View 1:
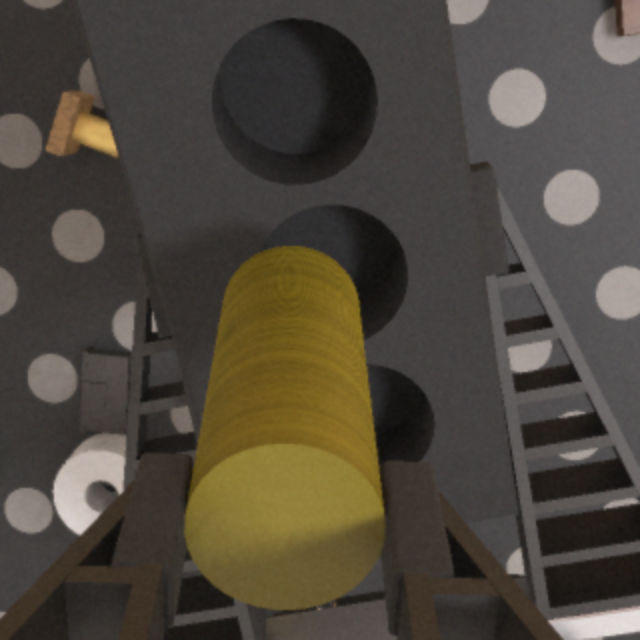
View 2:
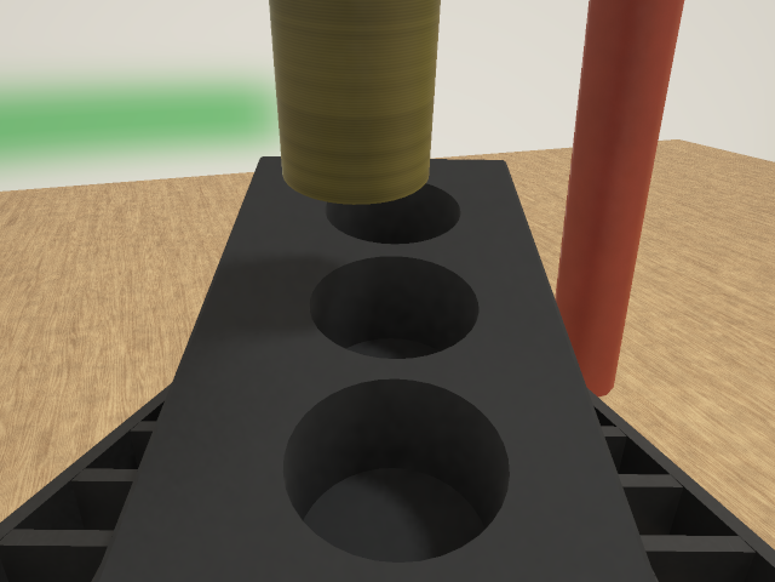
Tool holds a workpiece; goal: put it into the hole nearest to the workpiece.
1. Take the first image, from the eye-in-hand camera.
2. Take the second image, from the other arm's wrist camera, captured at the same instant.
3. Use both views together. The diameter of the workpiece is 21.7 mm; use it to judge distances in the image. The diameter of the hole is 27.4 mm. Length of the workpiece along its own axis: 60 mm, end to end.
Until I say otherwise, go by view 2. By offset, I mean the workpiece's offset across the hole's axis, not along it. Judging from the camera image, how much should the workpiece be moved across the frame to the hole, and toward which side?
6 mm toward the right
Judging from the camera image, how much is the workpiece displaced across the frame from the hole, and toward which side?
6 mm toward the left
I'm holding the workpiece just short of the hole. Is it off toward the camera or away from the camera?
It's off away from the camera.
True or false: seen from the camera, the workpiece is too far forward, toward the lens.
False
